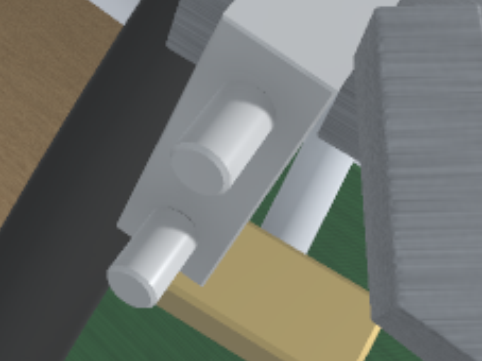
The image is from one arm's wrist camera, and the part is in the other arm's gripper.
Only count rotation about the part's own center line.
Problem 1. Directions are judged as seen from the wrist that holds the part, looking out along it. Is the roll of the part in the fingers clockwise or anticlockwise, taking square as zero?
anticlockwise

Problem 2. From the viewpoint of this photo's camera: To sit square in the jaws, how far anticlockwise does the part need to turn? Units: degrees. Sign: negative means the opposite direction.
5
